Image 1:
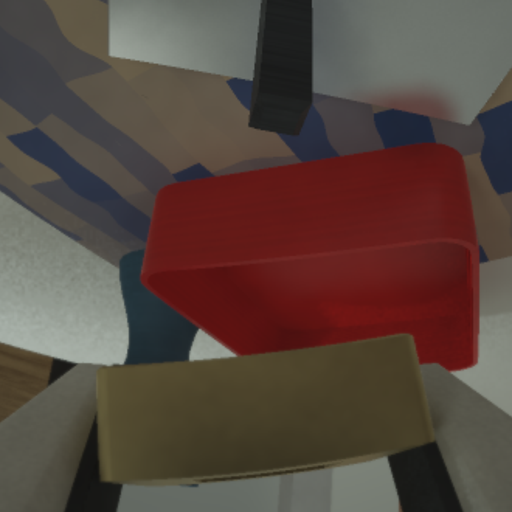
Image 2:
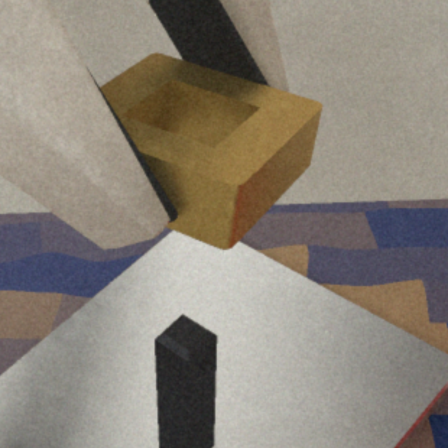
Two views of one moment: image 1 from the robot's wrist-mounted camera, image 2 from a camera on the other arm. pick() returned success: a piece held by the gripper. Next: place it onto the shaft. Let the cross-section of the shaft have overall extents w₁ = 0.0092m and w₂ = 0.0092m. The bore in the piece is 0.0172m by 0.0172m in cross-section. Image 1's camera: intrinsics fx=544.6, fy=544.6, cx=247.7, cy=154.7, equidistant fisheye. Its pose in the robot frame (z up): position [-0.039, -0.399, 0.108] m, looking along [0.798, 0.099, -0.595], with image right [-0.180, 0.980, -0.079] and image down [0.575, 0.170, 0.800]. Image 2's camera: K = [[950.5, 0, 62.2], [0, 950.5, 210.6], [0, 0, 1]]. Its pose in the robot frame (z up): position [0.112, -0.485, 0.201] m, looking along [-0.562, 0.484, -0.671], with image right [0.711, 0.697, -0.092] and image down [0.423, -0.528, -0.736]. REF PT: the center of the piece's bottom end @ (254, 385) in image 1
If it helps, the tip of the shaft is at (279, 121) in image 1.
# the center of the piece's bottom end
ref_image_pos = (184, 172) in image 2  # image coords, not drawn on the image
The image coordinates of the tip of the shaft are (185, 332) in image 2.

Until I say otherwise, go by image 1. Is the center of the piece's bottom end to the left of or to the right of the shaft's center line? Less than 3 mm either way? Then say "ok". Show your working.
Leading end at (254, 385), shaft at (279, 121)
Gap along the axis ≈ 44.1 mm
Pushed straight on, it lands at (273, 122)
Its miss has a component of 5.5 px left
Scale that way ≈ 5.89 px/mm
Offset = 5.5 / 5.89 = 0.9 mm
Answer: ok
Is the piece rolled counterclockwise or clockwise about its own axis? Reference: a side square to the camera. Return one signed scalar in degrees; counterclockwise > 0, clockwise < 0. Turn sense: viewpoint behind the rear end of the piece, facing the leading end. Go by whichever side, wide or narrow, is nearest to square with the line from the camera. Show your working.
Across its leading end, its midline runs from (125, 395) to (380, 367)
Square to the camera, that would run from (126, 396) to (381, 366)
So it's rolled about 2° clockwise
Answer: -2
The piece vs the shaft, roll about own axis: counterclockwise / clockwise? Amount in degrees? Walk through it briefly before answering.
Across its leading end, its midline runs from (125, 395) to (380, 367)
Matched to the shaft, that would run from (122, 391) to (373, 372)
So it's rolled about 10° counterclockwise
Answer: 10 degrees counterclockwise
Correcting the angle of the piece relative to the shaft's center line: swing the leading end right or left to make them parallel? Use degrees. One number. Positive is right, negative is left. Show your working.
Leading end at (254, 385)
10 mm back along its center line: (263, 459)
If it were straight, that would be at (248, 460)
The difference has a component of 15.4 px right
At about 8.05 px/mm, that's 15.4 / 8.05 = 1.9 mm
Its rear end leans asin(1.9 / 10) = 11° that way, so its leading end points left
Answer: +11
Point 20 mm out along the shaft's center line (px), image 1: (272, 224)
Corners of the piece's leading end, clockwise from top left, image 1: (92, 365), (416, 330), (356, 390), (146, 413)
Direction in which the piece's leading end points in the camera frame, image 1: [-0.11, -0.81, 0.57]
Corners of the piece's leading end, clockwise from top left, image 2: (48, 181), (149, 108), (313, 163), (228, 253)
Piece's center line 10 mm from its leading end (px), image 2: (190, 121)
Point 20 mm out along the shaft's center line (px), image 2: (185, 264)
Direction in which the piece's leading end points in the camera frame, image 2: [-0.04, 0.83, 0.56]
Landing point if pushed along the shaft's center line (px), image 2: (185, 336)
